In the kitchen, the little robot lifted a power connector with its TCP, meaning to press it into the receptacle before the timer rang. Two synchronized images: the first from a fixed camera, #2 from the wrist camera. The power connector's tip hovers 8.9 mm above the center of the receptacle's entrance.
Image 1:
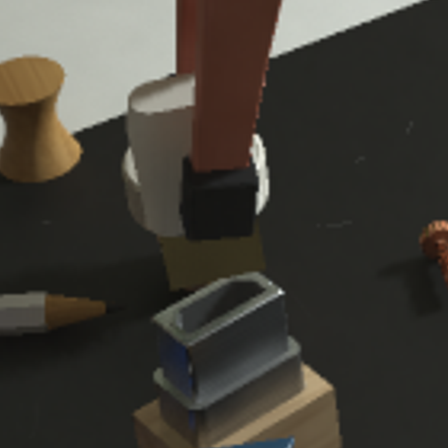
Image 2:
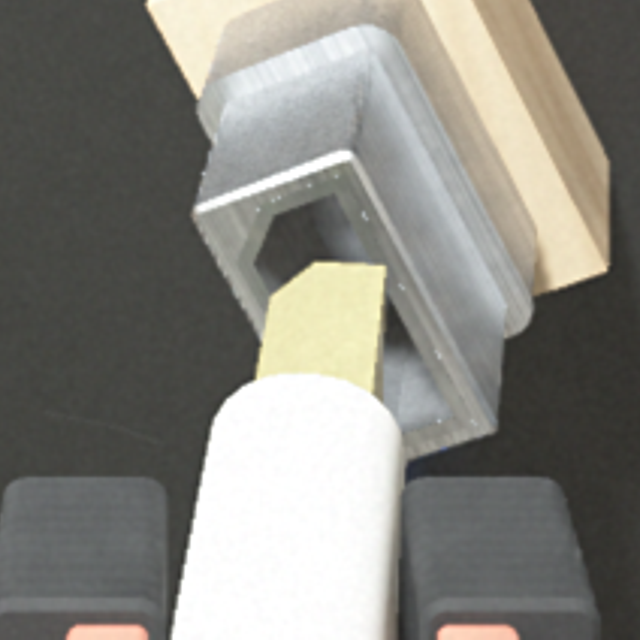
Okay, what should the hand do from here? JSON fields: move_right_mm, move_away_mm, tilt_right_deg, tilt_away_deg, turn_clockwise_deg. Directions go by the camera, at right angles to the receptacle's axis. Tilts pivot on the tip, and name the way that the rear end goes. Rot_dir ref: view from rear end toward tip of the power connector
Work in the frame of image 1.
{"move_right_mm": -0.8, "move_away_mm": -0.4, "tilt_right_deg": 1, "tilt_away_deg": 2, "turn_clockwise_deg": -26}
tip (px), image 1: (215, 269)
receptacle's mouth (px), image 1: (217, 303)
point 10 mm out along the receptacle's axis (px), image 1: (211, 267)
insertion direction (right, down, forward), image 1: [0.02, 0.79, 0.61]
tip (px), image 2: (327, 383)
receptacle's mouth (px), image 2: (345, 324)
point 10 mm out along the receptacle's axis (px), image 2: (331, 403)
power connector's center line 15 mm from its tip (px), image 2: (308, 522)
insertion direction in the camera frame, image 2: [0.15, -0.40, 0.91]
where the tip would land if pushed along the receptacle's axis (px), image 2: (340, 313)
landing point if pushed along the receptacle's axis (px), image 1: (221, 301)
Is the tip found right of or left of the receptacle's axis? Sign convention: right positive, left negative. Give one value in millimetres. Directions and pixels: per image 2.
-0.5
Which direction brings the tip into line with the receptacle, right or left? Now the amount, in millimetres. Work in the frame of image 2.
0.5 mm right
